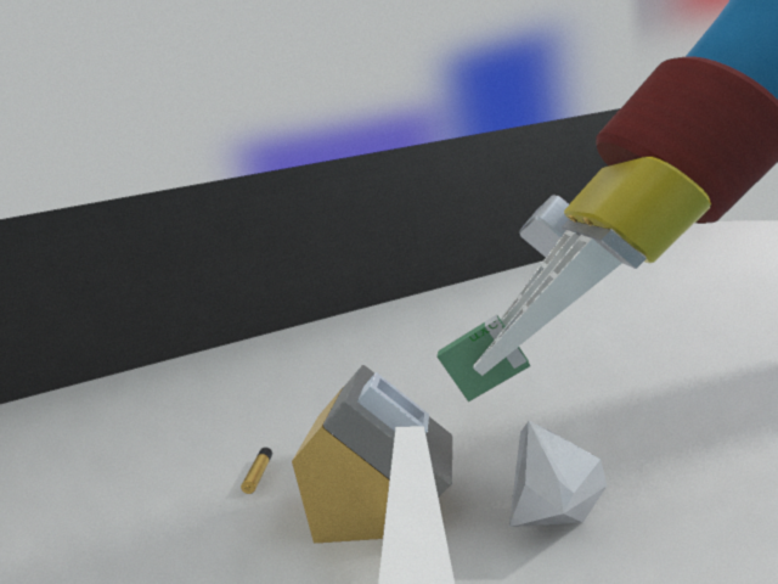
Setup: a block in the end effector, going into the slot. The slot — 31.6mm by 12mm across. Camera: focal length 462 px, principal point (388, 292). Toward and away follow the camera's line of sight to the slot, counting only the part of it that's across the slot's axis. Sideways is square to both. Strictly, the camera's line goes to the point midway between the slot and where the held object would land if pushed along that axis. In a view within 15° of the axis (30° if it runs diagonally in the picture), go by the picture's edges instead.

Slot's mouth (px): (401, 400)
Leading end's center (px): (452, 376)
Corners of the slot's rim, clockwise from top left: (380, 378), (424, 413), (423, 424), (376, 387)
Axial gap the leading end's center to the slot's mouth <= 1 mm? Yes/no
No
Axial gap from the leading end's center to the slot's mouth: 27.8 mm
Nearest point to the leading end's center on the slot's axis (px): (433, 364)
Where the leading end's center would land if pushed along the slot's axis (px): (420, 411)
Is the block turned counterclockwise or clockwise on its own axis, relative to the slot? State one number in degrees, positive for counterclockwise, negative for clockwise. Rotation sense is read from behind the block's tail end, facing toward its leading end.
-4
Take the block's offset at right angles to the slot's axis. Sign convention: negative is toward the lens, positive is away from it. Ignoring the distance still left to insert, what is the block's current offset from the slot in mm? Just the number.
7.6
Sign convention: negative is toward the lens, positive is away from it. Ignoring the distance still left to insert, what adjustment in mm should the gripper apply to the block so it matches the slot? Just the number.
-7.6
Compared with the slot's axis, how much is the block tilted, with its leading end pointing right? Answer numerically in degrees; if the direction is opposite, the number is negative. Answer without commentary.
-15
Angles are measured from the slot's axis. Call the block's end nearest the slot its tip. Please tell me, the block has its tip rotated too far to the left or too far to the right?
Too far to the left.
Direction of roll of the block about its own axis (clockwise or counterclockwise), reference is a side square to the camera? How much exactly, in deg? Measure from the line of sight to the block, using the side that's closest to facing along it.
16 degrees counterclockwise
